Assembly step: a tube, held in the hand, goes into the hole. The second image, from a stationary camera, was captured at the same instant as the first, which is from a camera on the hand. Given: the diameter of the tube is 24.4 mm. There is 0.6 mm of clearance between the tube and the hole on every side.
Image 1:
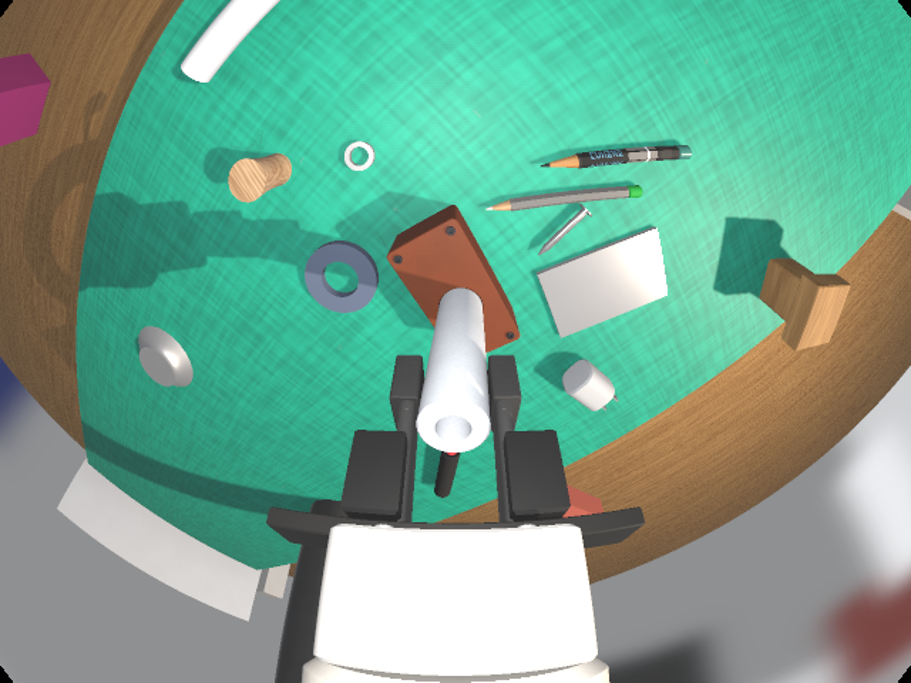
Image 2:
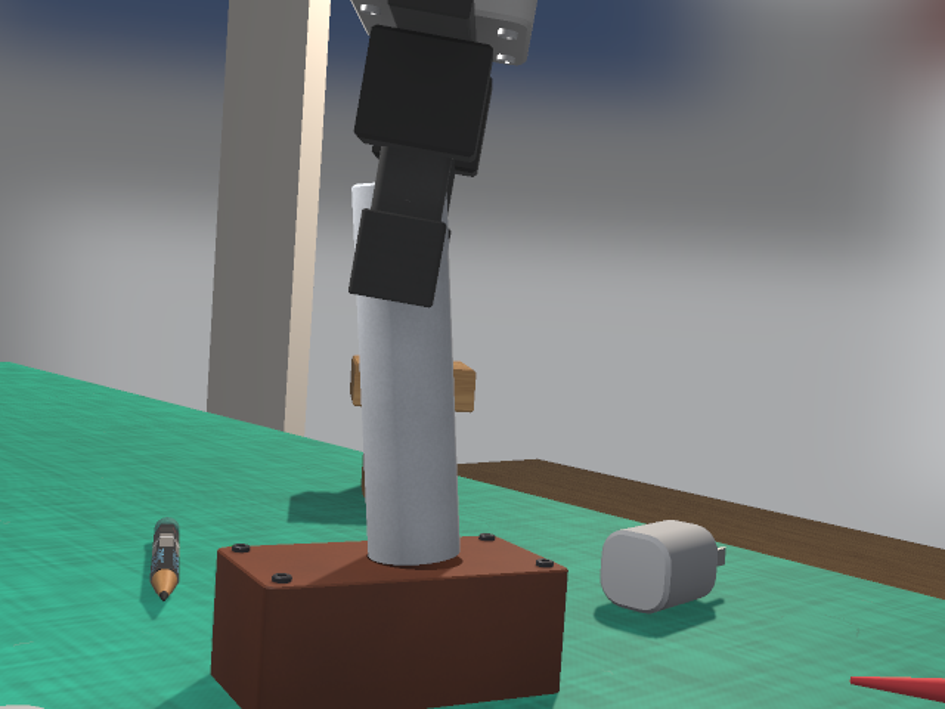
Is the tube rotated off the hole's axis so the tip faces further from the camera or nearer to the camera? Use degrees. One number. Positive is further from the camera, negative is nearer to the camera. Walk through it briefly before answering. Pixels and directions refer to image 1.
Tip at [460, 308]
50 mm back along its center line: [457, 354]
If it were straight, that would be at [462, 363]
The difference has a component of 9.3 px nearer to the camera
At about 1.78 px/mm, that's 9.3 / 1.78 = 5.2 mm
Its tail end leans asin(5.2 / 50) = 6° that way, so its tip points further from the camera
Final answer: 6

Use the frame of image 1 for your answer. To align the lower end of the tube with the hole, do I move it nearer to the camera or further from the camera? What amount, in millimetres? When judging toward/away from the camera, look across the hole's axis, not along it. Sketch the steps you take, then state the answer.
Image 1: tip at [460, 308], hole at [460, 307]
Image 2: tip at [414, 552], hole at [414, 558]
Let g be the gap along the axis, d the offset away from image 1's camera, and s the offset to the right in image 1
s ≈ 0.0 mm
In image 1 it looks 0.5 mm out along the axis: 0.49 g + 0.87 d = 0.5
In image 2 it looks 1.5 mm out along the axis: 0.97 g + 0.23 s = 1.5
Solving: g = 1.5 mm, d = -0.3 mm
Final answer: 0.3 mm further

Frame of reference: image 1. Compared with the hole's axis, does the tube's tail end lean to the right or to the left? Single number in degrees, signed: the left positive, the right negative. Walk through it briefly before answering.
Tip at [460, 308]
50 mm back along its center line: [457, 354]
If it were straight, that would be at [462, 363]
The difference has a component of 4.0 px to the left
At about 2.26 px/mm, that's 4.0 / 2.26 = 1.8 mm
Its tail end leans asin(1.8 / 50) = 2° that way, so its tip points to the right
Final answer: 2
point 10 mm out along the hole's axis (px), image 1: [460, 316]
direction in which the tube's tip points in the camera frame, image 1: [0.04, -0.49, 0.87]
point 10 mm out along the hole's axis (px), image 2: [417, 521]
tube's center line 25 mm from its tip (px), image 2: [410, 459]
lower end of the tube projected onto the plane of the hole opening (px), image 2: [413, 558]
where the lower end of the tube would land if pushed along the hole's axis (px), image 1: [460, 306]
